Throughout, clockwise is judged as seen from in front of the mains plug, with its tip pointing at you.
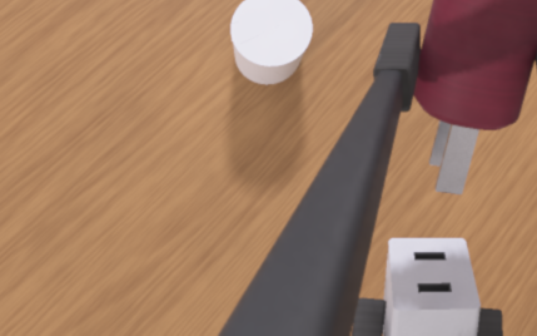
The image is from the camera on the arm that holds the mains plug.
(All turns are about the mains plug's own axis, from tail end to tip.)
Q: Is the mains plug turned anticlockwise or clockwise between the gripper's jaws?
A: Clockwise
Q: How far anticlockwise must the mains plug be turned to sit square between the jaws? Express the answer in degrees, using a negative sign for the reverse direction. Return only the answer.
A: 10.1
